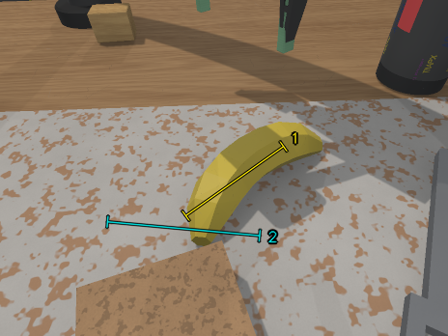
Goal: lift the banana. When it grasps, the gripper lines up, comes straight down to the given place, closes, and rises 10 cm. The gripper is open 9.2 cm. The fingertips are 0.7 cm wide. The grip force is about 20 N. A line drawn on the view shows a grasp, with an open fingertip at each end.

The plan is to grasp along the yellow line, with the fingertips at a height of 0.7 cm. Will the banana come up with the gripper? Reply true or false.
false
